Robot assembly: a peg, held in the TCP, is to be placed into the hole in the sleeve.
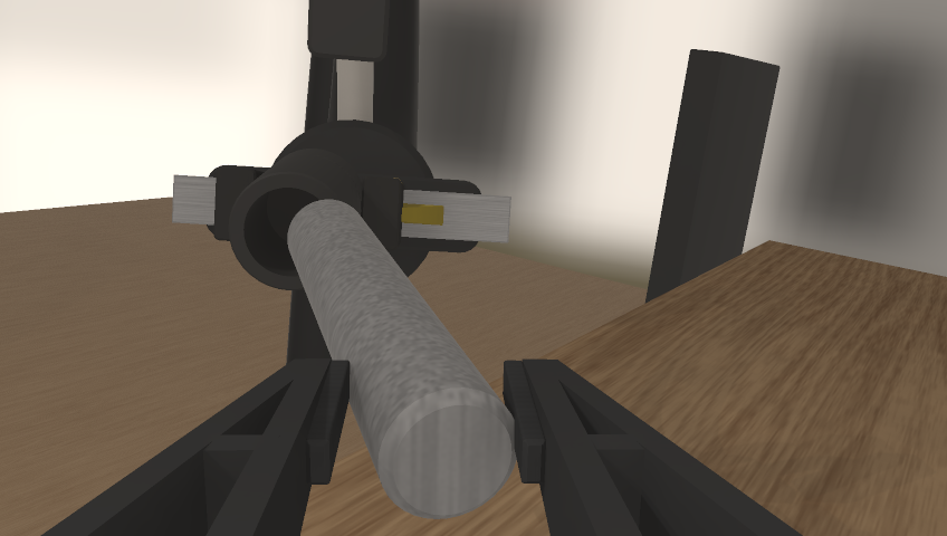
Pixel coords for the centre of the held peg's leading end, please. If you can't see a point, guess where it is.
[326, 236]
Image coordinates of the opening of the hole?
[289, 232]
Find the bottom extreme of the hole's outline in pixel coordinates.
[292, 276]
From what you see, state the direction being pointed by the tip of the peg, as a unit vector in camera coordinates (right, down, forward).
[-0.30, -0.31, 0.90]
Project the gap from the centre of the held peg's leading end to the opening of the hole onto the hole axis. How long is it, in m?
0.0028 m
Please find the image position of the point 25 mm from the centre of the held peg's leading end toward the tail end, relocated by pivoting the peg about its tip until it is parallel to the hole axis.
[309, 268]
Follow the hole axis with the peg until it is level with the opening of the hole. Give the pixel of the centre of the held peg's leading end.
[328, 233]
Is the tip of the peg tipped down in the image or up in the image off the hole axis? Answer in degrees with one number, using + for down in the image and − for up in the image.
-3
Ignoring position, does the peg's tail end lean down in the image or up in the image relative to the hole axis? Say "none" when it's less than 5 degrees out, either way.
none
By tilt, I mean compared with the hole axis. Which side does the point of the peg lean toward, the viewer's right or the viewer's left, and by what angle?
The viewer's left, 15°
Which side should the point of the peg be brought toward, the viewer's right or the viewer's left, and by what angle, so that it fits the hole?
The viewer's right, 15°
